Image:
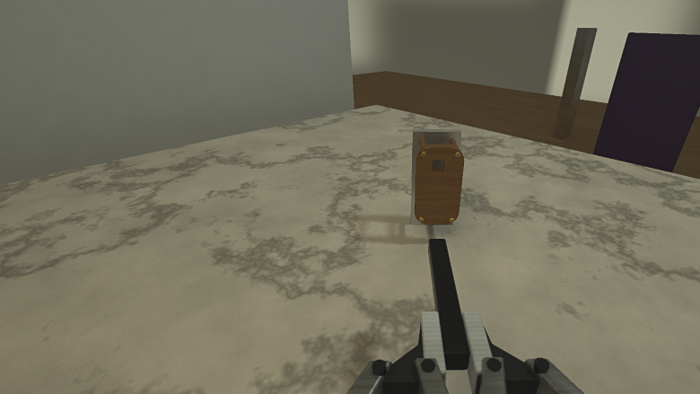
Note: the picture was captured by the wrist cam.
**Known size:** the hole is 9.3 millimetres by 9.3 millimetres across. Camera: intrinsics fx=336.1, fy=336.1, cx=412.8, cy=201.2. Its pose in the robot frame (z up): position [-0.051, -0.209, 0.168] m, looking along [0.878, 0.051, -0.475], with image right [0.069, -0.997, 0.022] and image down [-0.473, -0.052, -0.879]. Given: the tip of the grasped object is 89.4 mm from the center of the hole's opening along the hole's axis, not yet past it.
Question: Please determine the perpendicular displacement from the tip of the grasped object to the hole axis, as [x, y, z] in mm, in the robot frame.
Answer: [0.9, -9.0, 8.4]
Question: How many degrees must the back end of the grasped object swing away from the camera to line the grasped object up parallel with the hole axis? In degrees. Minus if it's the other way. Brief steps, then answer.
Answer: Tip at (436, 245)
50 mm back along its center line: (448, 316)
If it were straight, that would be at (448, 320)
The difference has a component of 4.0 px toward the camera
At about 1.81 px/mm, that's 4.0 / 1.81 = 2.2 mm
Its back end leans asin(2.2 / 50) = 3° that way, so its tip points away from the camera
Answer: +3
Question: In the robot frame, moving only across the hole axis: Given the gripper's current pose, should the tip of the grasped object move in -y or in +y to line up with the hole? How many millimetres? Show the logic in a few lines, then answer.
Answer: Move right ≈ 10.7 mm, along [0.10, -0.97, 0.23]
Move away from the camera ≈ -6.1 mm, along [0.02, -0.23, -0.97]
y: 10.7 × -0.97 + -6.1 × -0.23 = -9.0 mm
Answer: 9.0 mm -y
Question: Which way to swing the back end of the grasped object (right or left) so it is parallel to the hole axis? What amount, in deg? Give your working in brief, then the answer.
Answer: Tip at (436, 245)
50 mm back along its center line: (448, 316)
If it were straight, that would be at (448, 320)
The difference has a component of 1.1 px right
At about 2.55 px/mm, that's 1.1 / 2.55 = 0.4 mm
Its back end leans asin(0.4 / 50) = 0° that way
Answer: 0°
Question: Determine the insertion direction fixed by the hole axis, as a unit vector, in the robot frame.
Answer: [1.00, 0.10, 0.00]
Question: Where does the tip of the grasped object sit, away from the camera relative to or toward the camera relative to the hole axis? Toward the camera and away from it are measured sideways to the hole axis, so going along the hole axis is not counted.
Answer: away
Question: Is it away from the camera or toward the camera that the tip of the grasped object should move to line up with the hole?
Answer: toward
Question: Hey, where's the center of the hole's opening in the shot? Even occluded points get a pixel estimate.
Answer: (438, 165)
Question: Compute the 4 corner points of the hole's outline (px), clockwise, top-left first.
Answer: (432, 159), (444, 159), (444, 171), (431, 171)
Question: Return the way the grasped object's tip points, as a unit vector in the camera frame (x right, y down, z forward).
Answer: [-0.03, -0.44, 0.90]
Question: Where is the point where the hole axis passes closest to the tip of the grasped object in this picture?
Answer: (455, 232)
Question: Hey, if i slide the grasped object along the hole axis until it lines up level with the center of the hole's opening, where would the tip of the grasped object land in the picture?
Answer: (425, 175)
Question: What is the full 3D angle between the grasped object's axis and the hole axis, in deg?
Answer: 3
